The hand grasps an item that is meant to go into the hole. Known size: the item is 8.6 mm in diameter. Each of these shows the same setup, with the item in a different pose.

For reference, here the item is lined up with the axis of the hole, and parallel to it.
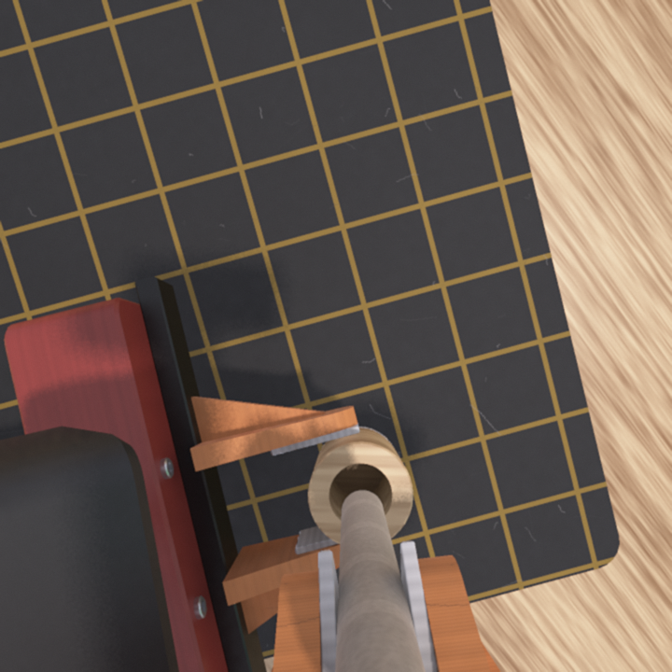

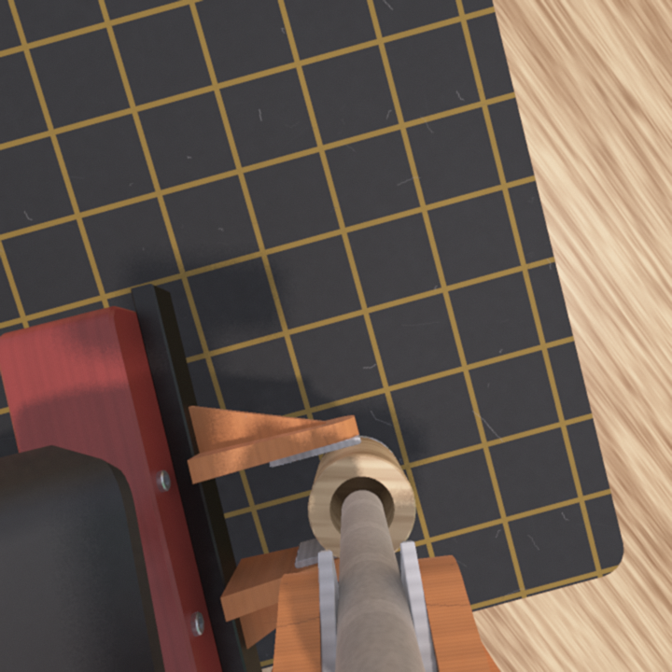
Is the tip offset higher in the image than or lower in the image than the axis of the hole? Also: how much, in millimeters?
higher, 2 mm
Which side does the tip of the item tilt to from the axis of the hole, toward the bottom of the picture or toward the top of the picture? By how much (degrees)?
0.0°

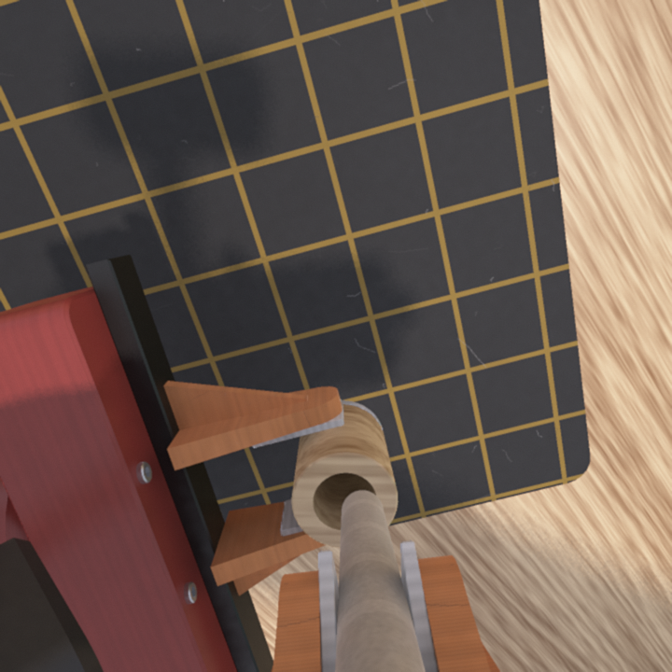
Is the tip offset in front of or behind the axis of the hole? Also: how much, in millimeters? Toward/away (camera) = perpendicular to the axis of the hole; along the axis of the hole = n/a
in front, 5 mm
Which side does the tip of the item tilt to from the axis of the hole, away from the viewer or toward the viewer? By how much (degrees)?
away, 16.8°

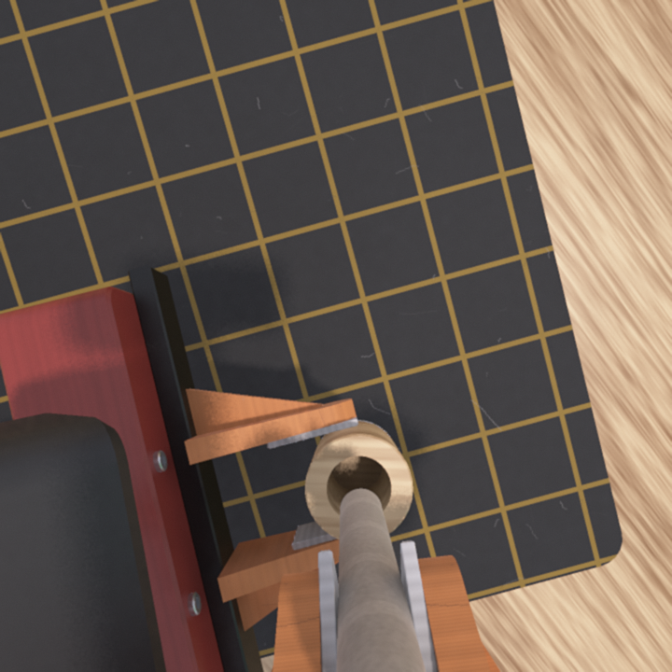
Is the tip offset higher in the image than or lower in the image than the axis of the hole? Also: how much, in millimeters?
lower, 2 mm
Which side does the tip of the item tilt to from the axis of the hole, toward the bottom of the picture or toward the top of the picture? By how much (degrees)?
up, 0.5°
